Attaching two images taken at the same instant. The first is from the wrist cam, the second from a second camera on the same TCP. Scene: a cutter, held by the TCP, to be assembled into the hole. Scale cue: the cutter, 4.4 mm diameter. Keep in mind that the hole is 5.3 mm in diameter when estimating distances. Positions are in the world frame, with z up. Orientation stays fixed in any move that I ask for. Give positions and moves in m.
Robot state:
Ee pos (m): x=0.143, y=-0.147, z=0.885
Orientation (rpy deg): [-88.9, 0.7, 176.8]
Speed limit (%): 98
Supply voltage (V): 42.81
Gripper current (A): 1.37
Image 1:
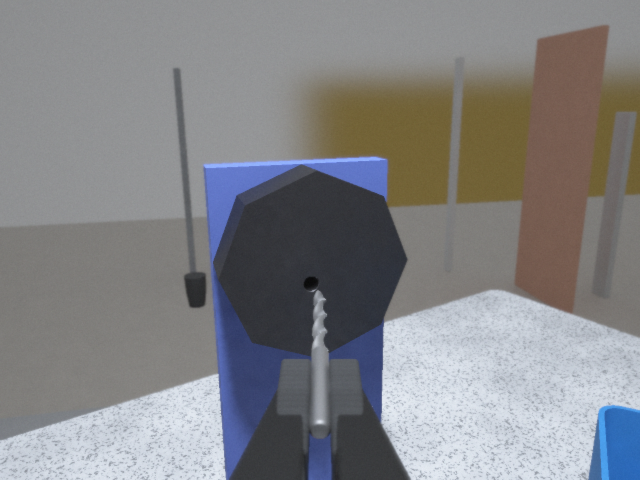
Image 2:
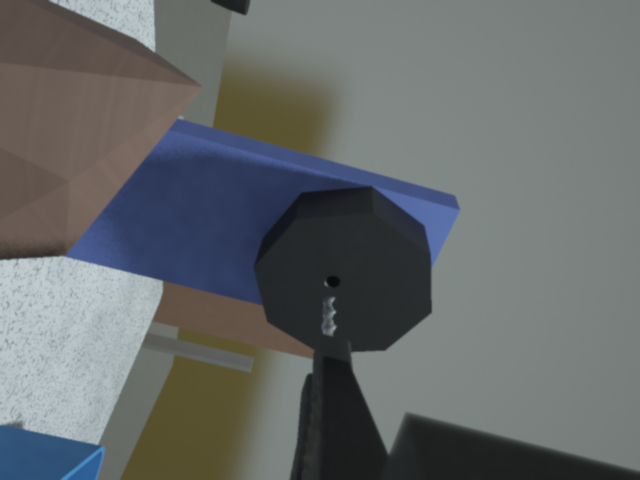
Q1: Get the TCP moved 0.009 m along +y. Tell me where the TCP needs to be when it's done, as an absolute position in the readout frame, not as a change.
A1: x=0.143, y=-0.138, z=0.885

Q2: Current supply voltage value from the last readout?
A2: 42.81 V
